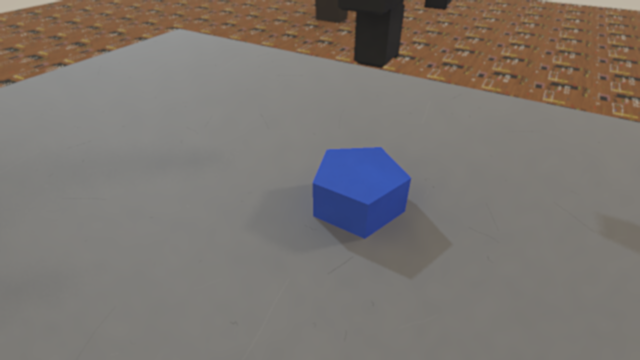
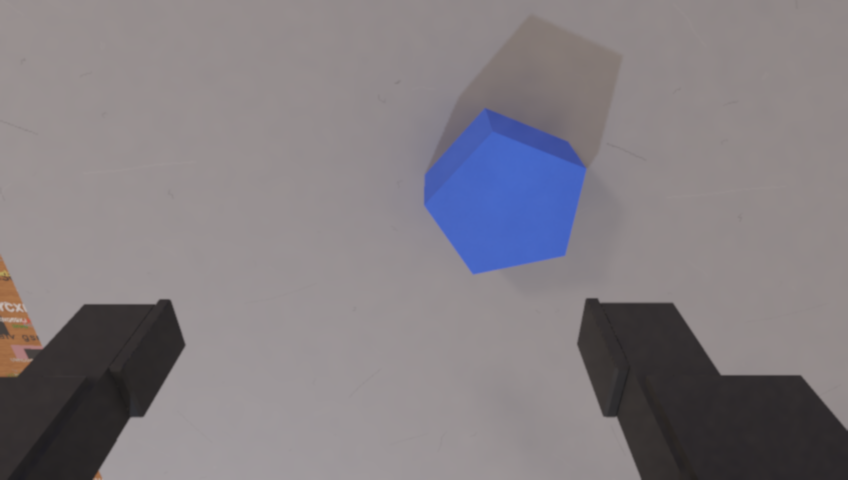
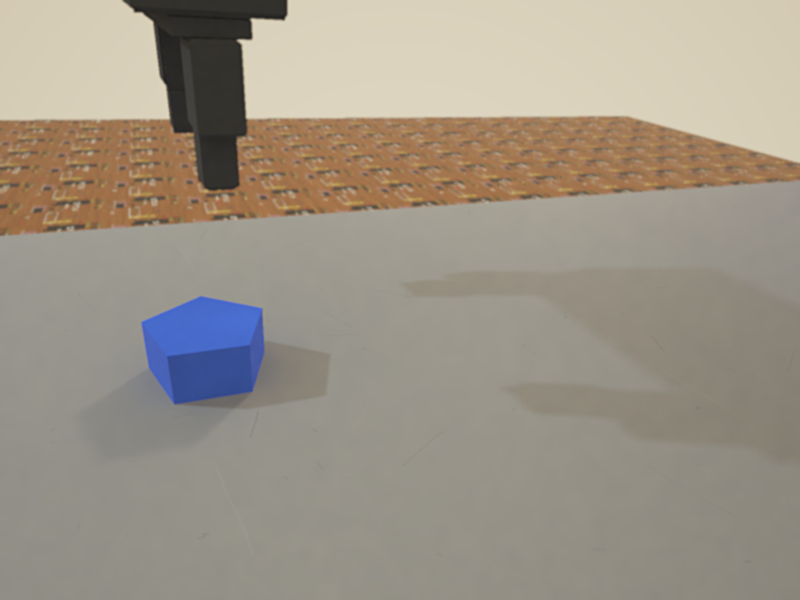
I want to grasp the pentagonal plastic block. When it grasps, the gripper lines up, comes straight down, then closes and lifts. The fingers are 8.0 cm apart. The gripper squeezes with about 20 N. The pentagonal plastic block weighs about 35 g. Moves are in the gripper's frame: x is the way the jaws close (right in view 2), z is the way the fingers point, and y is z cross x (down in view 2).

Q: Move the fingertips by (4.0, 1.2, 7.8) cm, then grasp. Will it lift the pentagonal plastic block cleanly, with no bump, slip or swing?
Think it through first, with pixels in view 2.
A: Open fingertips: (399, 198) and (634, 197)
Their height above the table: 0.8 cm
Way in: clear.
The fingers overlap it by 1.5 cm from their tips.
Width at the pads: 4.7 cm
Once gripped, the pads press on it head-on.
Weight: about 35 g
Center of mass: (503, 194), 0.3 cm horizontally from the middle of where it's gripped
The pads can hold that.
Answer: Yes

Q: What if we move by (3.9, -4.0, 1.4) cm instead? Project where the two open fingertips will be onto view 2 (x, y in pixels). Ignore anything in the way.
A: (369, 104) and (811, 101)

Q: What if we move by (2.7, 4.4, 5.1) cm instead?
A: (359, 324) and (602, 324)

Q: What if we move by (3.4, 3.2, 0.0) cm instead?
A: (361, 429) and (708, 429)

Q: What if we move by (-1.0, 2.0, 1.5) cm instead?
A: (184, 345) and (510, 345)

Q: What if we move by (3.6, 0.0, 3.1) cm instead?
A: (375, 241) and (695, 240)

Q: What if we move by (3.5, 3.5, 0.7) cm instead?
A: (369, 413) and (696, 413)

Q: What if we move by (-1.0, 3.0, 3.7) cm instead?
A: (222, 320) and (496, 319)
